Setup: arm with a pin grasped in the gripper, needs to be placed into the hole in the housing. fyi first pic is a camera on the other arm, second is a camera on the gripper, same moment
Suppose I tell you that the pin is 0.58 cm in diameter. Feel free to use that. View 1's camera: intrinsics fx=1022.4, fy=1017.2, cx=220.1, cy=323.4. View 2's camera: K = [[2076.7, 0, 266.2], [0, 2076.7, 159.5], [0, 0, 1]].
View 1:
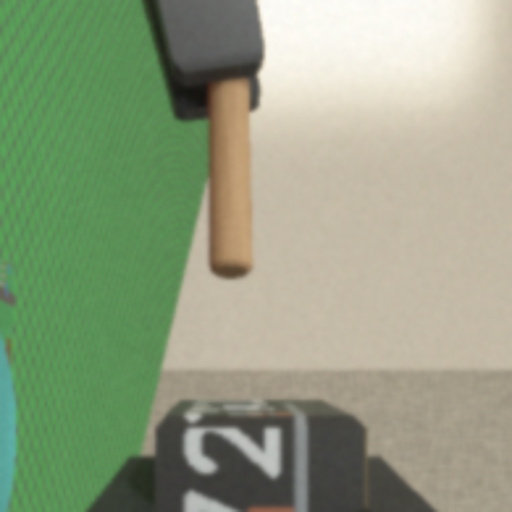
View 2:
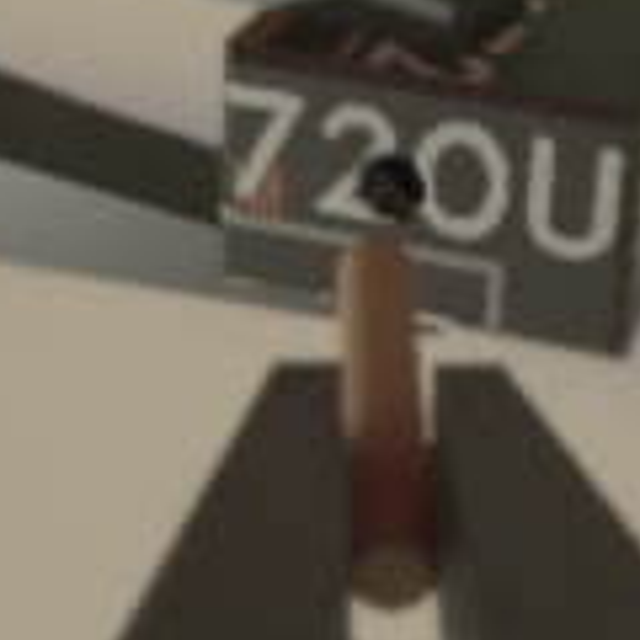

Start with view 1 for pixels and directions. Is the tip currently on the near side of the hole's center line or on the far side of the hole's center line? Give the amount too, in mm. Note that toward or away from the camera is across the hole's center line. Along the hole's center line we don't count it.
far side, 4.4 mm
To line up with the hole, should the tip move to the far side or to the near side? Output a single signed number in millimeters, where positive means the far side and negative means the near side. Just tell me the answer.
-4.4
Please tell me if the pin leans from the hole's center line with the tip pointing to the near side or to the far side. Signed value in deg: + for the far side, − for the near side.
-20.0
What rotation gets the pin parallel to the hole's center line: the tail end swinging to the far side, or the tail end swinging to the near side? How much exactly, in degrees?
near side, 20.0°
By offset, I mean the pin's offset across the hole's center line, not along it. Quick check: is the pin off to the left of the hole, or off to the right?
It's off to the left.
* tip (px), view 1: [231, 272]
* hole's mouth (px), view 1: [245, 407]
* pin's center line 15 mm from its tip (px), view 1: [229, 173]
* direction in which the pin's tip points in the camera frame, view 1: [0.01, 0.93, -0.37]
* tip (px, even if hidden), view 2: [375, 266]
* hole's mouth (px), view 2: [391, 187]
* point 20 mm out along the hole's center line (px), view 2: [311, 289]
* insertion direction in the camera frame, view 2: [0.37, -0.38, 0.85]
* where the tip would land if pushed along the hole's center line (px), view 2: [442, 178]
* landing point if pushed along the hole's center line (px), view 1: [231, 405]
